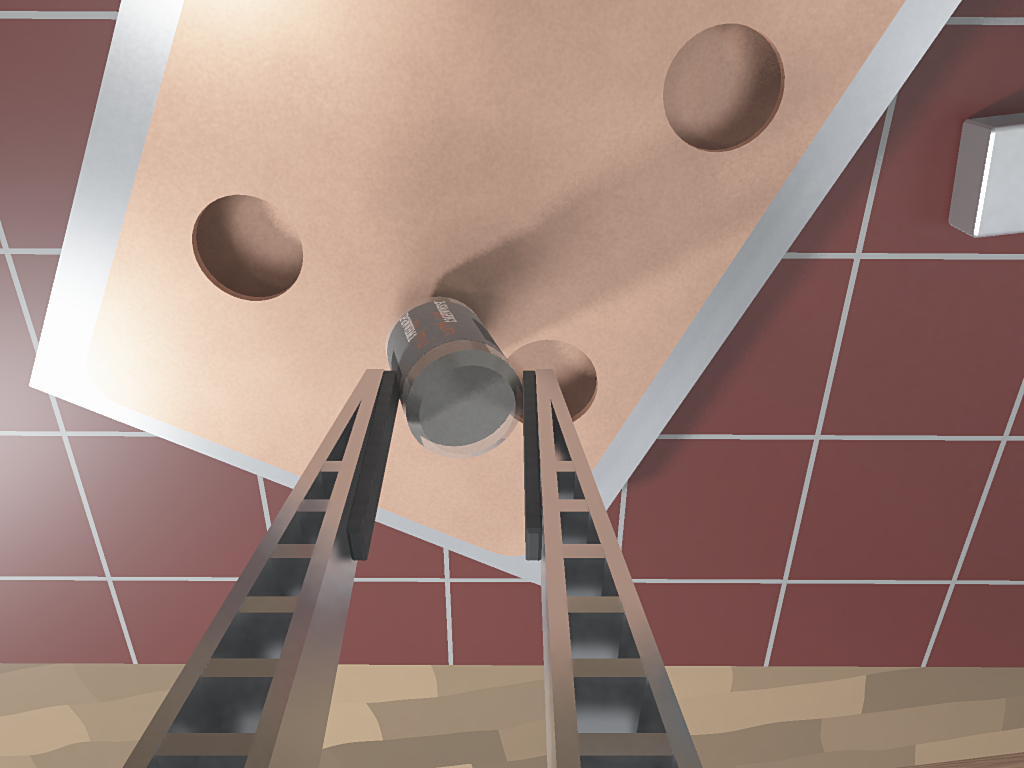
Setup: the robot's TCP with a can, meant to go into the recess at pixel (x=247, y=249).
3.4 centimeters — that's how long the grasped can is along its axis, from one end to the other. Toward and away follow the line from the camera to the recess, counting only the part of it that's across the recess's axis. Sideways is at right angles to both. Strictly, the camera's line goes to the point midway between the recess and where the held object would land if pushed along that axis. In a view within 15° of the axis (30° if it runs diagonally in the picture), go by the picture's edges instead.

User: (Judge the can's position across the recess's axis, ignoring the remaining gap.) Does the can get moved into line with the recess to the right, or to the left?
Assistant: left
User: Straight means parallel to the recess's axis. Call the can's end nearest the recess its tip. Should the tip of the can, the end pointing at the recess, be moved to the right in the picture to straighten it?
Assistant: Yes
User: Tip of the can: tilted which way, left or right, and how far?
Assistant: 11° to the left
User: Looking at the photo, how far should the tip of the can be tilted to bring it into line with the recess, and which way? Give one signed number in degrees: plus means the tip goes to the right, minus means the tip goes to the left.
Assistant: 11°
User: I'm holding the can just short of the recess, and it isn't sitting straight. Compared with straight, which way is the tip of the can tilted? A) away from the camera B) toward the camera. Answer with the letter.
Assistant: A
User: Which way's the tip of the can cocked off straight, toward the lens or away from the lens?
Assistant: Away
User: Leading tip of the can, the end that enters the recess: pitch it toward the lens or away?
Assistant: Toward the lens
